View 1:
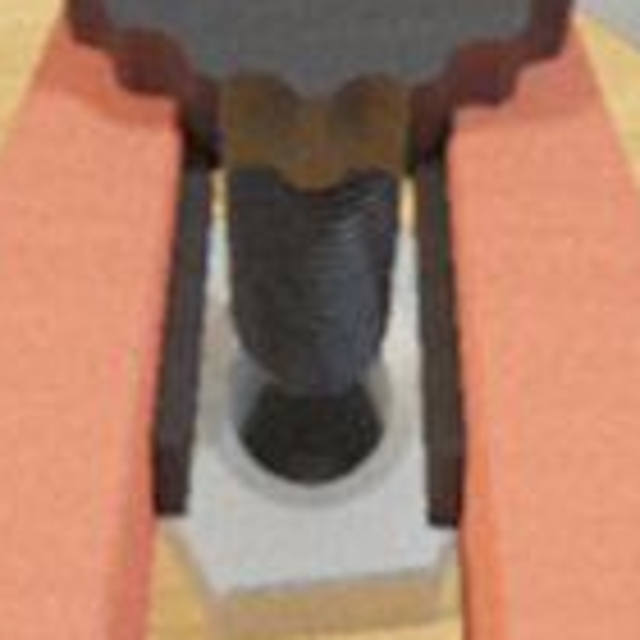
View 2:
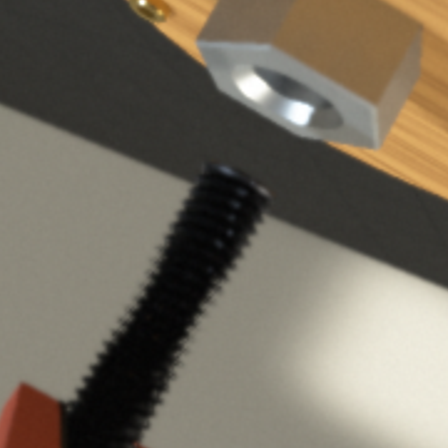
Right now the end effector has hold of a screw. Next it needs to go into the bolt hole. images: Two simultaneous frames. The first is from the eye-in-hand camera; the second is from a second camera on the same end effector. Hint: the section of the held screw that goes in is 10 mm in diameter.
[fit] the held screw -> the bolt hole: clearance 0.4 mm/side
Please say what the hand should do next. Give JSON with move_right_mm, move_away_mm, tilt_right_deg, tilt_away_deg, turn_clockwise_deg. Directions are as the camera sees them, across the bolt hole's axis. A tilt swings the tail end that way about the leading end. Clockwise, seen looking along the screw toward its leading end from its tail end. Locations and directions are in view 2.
{"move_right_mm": 0.0, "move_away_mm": 0.0, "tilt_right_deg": 0, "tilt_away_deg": 0, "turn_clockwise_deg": 0}
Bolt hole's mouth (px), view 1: (309, 381)
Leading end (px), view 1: (311, 309)
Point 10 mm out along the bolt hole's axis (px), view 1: (310, 318)
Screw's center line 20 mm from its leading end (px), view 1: (313, 153)
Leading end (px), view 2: (240, 179)
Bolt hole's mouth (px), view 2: (285, 98)
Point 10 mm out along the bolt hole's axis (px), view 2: (245, 169)
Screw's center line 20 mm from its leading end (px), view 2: (158, 326)
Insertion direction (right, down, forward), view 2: [0.50, -0.86, 0.07]
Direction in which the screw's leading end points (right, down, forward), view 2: [0.50, -0.86, 0.07]
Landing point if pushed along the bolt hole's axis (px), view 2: (285, 98)
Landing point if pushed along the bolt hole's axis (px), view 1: (309, 381)
